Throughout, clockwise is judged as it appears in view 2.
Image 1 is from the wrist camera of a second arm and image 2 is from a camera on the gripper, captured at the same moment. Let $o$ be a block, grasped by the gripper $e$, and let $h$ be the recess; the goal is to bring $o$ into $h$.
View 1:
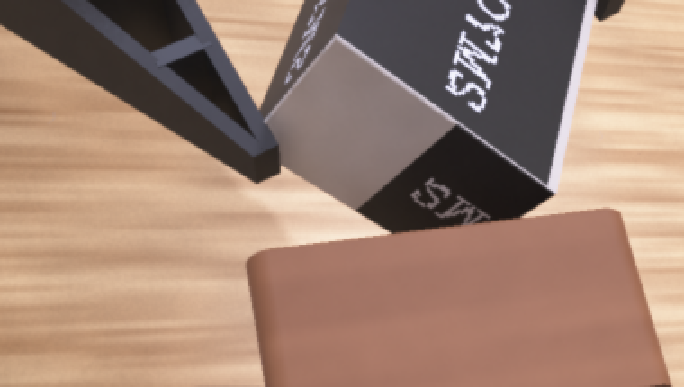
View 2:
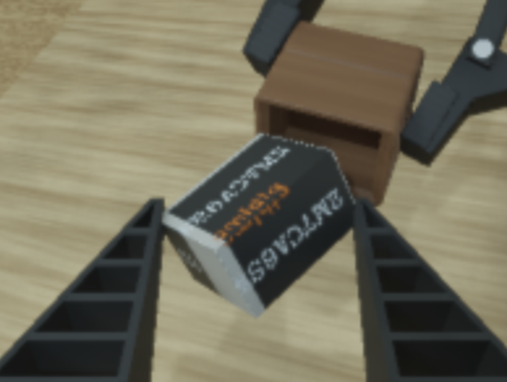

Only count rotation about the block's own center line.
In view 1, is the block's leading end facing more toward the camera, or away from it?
Toward

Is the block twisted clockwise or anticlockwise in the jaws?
Anticlockwise
